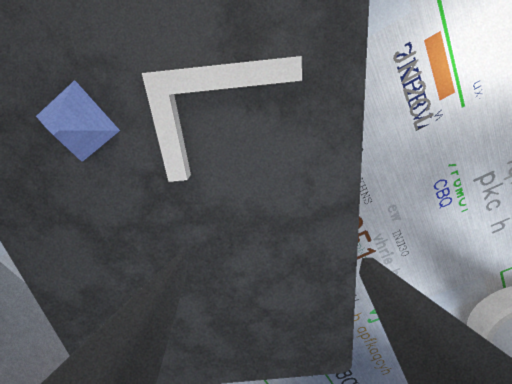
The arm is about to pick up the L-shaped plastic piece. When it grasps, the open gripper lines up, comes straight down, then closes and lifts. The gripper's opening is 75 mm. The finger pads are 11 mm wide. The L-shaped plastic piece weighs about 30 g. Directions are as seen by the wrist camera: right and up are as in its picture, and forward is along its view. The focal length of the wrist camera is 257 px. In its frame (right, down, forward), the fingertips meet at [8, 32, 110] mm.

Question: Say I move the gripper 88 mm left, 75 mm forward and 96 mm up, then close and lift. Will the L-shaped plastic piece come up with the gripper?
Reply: Yes

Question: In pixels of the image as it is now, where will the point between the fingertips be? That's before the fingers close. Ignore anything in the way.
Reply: [144, 103]

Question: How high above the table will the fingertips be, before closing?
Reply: 8 mm

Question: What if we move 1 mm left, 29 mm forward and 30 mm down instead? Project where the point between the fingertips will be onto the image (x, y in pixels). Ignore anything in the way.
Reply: [267, 304]

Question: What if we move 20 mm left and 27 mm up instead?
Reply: [226, 203]
